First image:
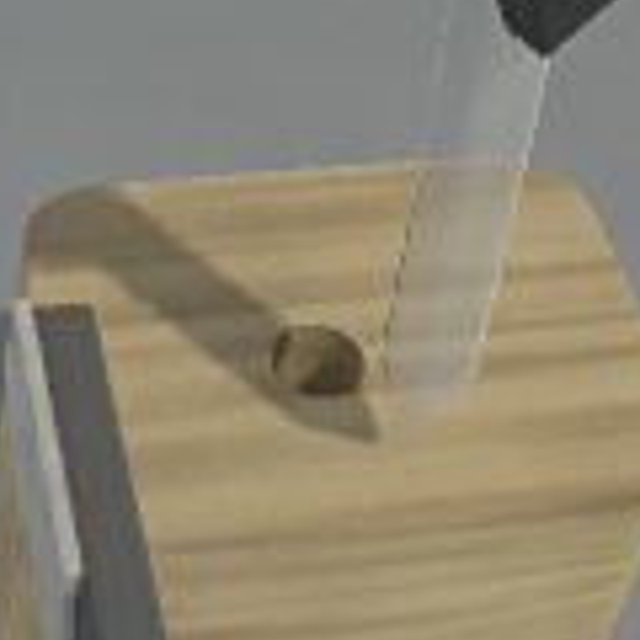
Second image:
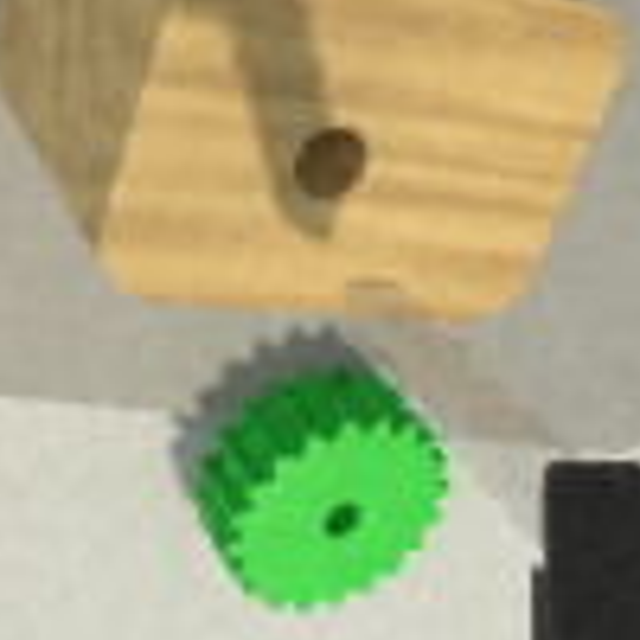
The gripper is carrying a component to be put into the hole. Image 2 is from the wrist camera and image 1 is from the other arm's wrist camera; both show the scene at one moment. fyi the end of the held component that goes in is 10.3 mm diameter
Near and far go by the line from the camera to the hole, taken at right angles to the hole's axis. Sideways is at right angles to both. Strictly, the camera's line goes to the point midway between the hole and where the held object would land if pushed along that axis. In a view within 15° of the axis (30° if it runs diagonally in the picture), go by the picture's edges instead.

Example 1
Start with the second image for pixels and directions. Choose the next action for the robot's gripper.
Tilt the component's tail end 3° to the left and 4° away from the viewer, pivoting on its tip. Shift the component 0.93 cm to the right and 1.30 cm toward the viewer. Then push it straight in.

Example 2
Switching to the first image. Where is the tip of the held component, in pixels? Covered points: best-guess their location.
[414, 420]

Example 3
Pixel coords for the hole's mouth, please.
[318, 360]

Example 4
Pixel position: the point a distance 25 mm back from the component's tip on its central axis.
[453, 248]

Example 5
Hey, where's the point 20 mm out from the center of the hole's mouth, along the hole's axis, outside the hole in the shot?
[351, 237]

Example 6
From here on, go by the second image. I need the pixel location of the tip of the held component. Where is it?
[349, 285]

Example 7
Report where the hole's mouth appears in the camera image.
[331, 163]

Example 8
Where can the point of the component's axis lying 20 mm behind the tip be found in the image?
[416, 354]

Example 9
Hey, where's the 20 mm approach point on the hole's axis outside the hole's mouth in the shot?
[398, 234]

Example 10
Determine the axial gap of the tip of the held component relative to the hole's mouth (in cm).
0.66

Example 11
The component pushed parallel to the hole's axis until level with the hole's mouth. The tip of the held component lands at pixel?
[329, 261]

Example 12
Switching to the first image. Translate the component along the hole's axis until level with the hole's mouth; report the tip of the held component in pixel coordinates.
[401, 459]
